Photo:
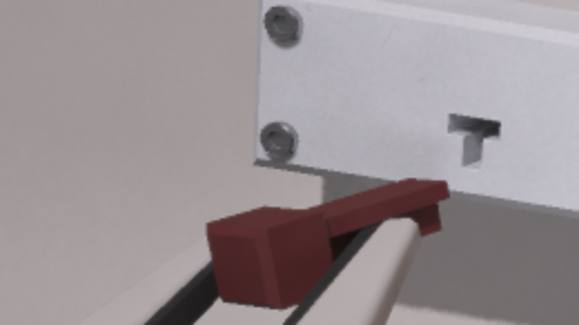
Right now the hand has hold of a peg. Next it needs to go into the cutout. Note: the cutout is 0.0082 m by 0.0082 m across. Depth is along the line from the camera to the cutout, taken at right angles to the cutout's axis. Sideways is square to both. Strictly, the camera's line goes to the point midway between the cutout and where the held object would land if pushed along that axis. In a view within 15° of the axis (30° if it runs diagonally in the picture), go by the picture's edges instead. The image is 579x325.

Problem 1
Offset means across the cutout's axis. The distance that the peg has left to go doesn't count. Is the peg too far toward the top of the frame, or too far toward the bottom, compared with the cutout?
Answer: Too far toward the bottom
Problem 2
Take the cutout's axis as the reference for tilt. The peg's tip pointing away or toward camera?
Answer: toward
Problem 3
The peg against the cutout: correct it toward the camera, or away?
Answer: toward the camera
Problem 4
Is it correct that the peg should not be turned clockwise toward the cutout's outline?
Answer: No
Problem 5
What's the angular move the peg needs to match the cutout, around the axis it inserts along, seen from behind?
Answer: 11 degrees clockwise
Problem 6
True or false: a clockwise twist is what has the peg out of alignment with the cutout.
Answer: False
